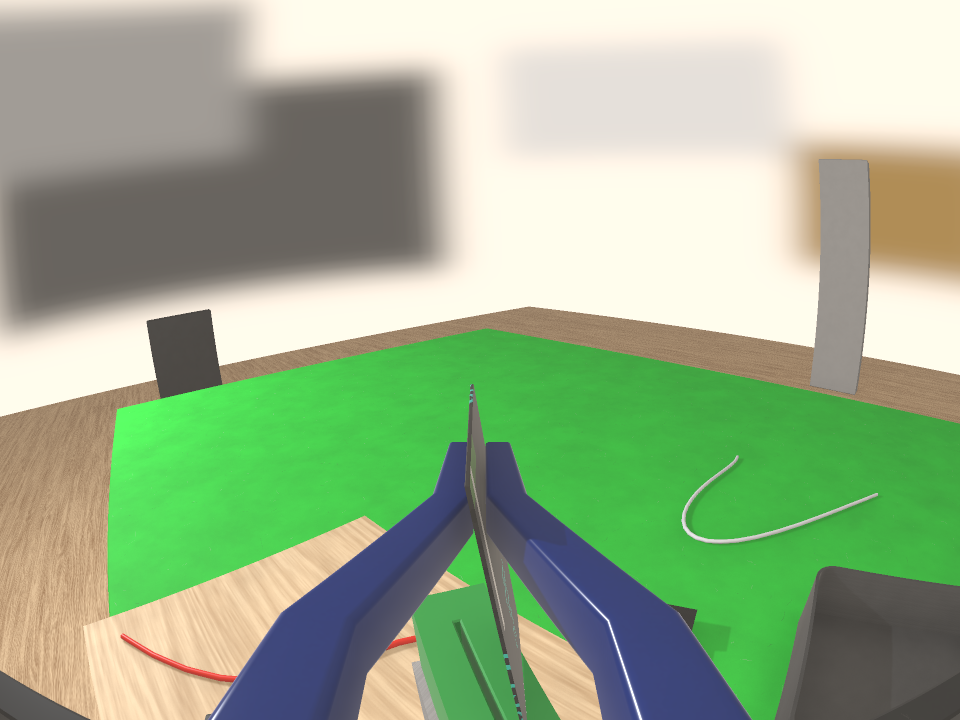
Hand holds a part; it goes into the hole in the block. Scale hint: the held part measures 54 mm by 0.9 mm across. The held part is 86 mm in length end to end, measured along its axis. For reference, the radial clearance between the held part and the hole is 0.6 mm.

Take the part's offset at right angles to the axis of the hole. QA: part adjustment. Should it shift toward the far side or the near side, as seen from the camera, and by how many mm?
Near side, 0.8 mm
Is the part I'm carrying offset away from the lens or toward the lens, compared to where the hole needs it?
It's offset away from the lens.
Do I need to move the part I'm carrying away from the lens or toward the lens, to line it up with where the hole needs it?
I need to move it toward the lens.
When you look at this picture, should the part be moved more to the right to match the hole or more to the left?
left
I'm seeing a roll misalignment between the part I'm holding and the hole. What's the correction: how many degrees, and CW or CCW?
18° CCW
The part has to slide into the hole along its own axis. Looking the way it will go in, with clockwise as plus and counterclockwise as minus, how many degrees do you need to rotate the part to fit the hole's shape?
-18°
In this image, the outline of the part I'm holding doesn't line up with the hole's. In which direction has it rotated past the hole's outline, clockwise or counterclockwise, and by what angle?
Clockwise, 18°.
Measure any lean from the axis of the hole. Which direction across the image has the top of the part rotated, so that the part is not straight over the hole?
Left
